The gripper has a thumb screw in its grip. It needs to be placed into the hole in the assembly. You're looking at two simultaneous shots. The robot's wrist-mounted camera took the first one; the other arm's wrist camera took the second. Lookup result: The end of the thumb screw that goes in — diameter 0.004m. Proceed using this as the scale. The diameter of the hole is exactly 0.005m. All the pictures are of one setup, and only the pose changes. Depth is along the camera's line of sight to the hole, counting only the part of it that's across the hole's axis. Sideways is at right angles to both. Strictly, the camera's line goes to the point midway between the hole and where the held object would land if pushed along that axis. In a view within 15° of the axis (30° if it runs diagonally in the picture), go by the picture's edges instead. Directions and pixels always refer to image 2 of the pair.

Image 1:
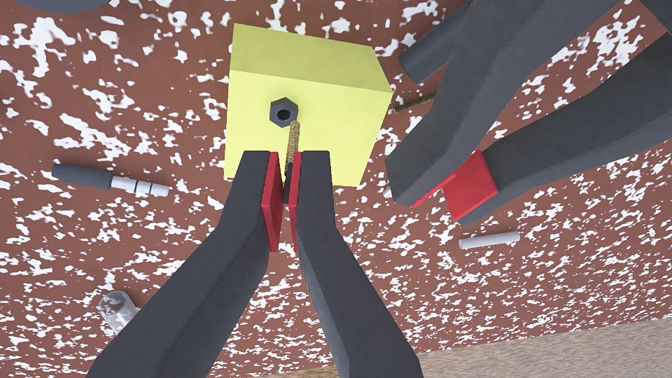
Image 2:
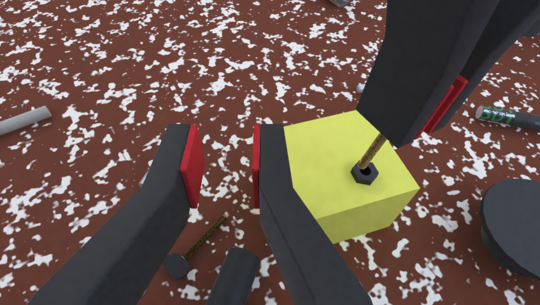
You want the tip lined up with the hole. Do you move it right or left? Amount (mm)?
Right, 2.5 mm
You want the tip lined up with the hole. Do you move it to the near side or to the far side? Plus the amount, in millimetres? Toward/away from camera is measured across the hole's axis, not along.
Far side, 3.2 mm
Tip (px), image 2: (361, 165)
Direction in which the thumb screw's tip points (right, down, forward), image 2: [-0.17, 0.58, 0.80]
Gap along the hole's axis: 6.1 mm

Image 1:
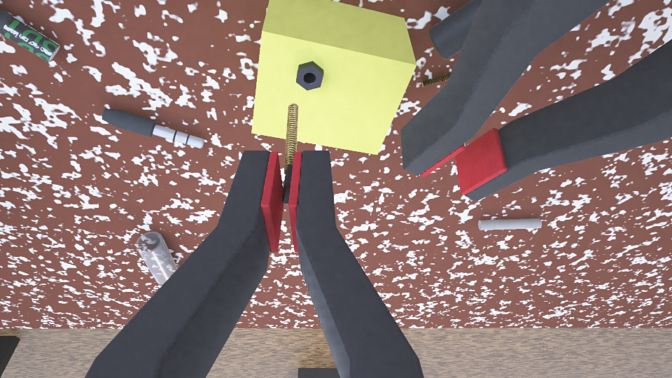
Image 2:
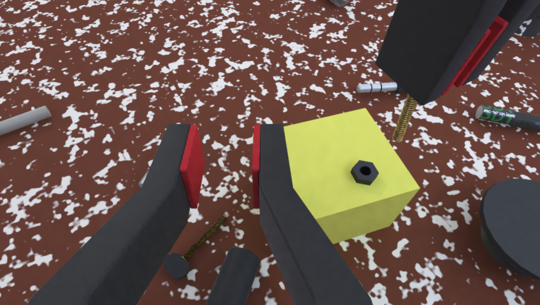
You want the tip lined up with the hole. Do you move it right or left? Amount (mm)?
Left, 5.3 mm
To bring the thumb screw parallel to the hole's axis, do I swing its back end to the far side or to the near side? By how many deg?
Near side, 2°
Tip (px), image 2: (397, 138)
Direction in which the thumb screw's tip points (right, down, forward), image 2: [0.04, 0.65, 0.76]
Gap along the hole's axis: 24.1 mm

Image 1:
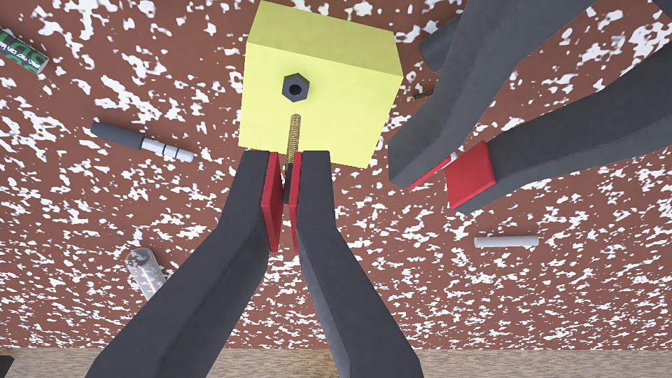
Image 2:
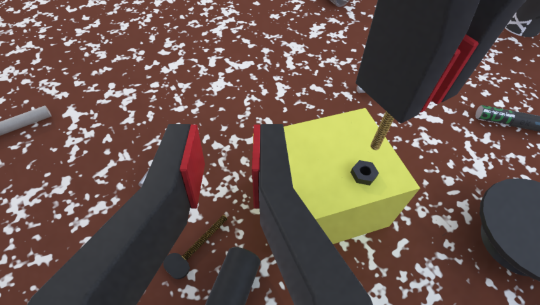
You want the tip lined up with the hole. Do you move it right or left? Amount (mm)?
Right, 0.9 mm
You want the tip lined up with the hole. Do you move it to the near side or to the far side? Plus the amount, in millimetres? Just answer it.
Far side, 1.3 mm
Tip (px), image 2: (374, 146)
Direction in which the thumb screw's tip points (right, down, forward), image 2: [-0.02, 0.59, 0.81]
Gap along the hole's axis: 18.9 mm

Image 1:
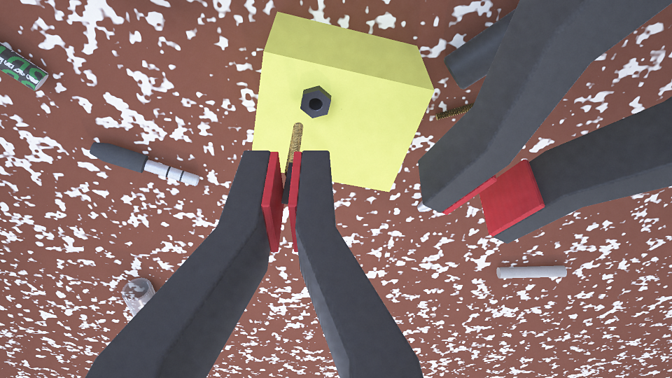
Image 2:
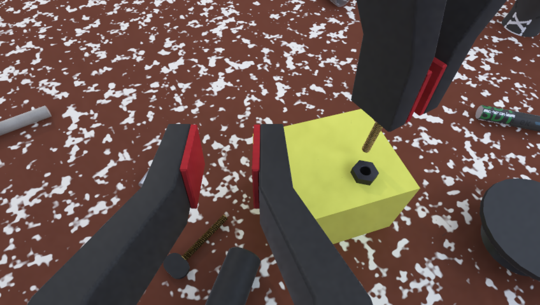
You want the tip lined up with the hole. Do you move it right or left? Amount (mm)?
Right, 4.0 mm
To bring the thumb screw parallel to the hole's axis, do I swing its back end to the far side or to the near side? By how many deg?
Far side, 1°
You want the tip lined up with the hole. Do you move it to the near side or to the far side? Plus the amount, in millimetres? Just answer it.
Near side, 10.1 mm
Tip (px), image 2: (365, 149)
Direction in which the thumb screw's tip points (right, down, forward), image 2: [-0.06, 0.56, 0.83]
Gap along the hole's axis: 1.7 mm

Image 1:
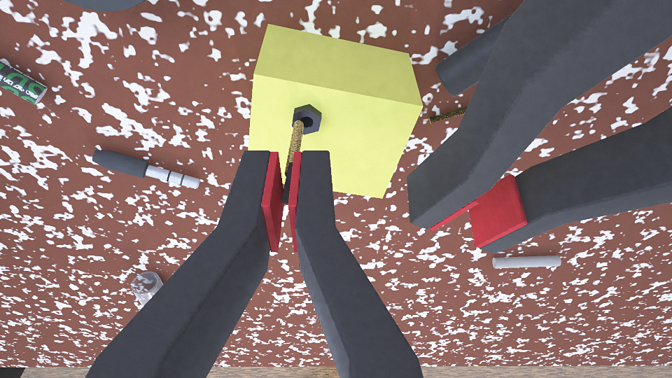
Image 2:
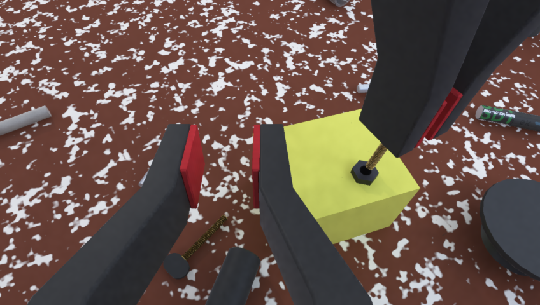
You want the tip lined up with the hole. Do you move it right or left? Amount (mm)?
Left, 0.8 mm
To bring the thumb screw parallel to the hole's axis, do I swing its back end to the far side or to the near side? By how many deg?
Far side, 1°
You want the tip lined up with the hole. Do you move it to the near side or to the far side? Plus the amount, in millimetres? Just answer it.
Near side, 2.9 mm
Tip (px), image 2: (369, 166)
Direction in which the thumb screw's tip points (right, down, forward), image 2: [-0.09, 0.53, 0.84]
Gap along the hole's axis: 0.3 mm

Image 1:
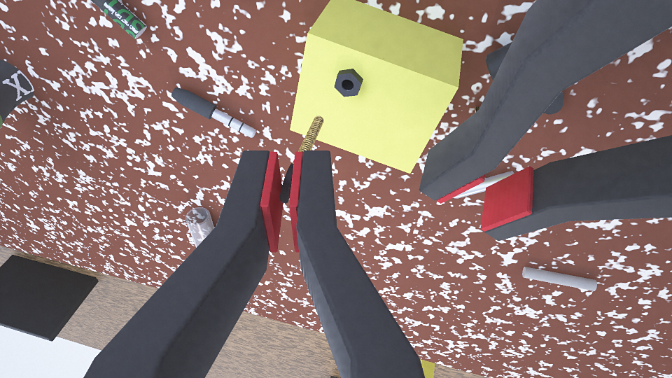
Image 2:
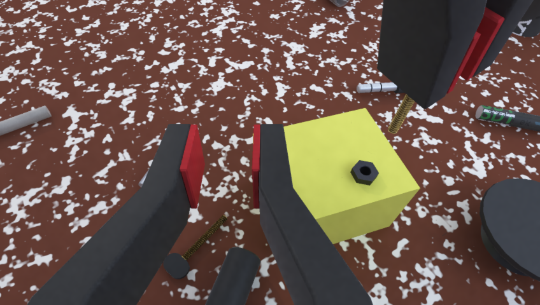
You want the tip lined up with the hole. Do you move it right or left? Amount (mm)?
Left, 2.4 mm
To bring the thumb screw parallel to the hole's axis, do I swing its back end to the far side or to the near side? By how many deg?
Far side, 2°
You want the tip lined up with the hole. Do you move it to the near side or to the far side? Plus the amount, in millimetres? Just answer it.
Near side, 4.0 mm
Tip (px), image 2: (392, 130)
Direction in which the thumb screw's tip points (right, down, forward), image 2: [-0.02, 0.56, 0.83]
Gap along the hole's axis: 26.3 mm
